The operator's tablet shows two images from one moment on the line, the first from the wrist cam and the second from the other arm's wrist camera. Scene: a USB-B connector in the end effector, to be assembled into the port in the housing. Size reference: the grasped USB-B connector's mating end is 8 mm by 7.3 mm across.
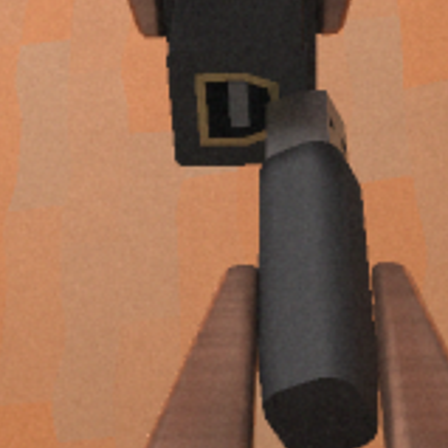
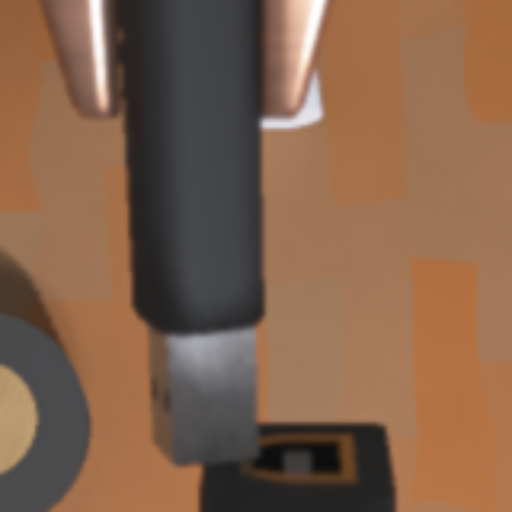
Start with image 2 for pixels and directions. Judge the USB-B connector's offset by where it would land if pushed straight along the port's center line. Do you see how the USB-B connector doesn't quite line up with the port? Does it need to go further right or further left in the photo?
It needs to go further right.
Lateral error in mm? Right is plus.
-8.2 mm
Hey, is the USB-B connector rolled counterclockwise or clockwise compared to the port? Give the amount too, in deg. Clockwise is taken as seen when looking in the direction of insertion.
counterclockwise, 23.5°
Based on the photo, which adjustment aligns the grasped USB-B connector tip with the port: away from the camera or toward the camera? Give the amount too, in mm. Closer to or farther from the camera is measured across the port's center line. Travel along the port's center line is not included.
toward, 1.5 mm
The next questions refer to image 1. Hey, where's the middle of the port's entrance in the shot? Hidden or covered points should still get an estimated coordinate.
[238, 109]
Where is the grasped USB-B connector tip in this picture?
[307, 116]
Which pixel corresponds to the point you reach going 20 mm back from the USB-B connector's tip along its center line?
[312, 227]
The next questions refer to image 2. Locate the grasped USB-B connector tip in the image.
[202, 450]
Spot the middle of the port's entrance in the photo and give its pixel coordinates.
[297, 457]
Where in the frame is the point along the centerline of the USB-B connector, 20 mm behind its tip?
[195, 225]
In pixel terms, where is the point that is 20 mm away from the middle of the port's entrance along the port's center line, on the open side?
[297, 231]
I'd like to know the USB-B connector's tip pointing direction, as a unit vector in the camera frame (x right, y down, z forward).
[0.01, 0.96, 0.29]
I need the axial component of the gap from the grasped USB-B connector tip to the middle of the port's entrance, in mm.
0.2 mm
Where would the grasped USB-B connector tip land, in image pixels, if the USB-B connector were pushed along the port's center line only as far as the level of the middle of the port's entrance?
[202, 452]
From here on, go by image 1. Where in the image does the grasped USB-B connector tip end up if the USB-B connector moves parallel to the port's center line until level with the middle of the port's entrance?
[307, 115]
